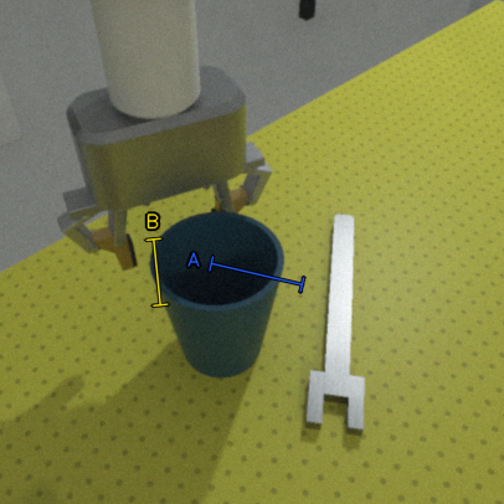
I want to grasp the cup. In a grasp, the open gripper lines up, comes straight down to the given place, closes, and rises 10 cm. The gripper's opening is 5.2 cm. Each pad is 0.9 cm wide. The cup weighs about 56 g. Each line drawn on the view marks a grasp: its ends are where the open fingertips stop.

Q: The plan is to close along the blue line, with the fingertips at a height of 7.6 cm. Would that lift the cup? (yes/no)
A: yes
